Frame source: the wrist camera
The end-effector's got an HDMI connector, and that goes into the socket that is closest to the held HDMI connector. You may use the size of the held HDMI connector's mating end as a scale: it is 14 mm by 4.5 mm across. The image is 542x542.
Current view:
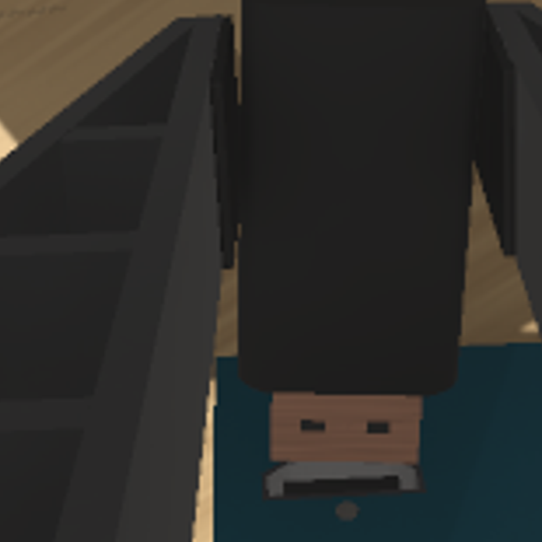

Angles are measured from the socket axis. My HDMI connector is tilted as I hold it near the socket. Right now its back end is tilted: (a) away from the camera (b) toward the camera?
b
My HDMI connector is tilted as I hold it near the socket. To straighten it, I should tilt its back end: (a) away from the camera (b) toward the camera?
a
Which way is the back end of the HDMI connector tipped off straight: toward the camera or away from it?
The back end is tipped toward the camera.
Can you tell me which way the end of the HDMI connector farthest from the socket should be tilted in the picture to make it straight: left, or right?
Left
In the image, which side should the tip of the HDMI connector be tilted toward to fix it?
Right
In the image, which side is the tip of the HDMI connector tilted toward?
Left
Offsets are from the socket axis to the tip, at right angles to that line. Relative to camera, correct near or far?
Near
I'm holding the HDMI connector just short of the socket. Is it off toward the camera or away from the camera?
It's off away from the camera.
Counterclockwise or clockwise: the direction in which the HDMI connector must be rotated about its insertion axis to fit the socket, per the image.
counterclockwise
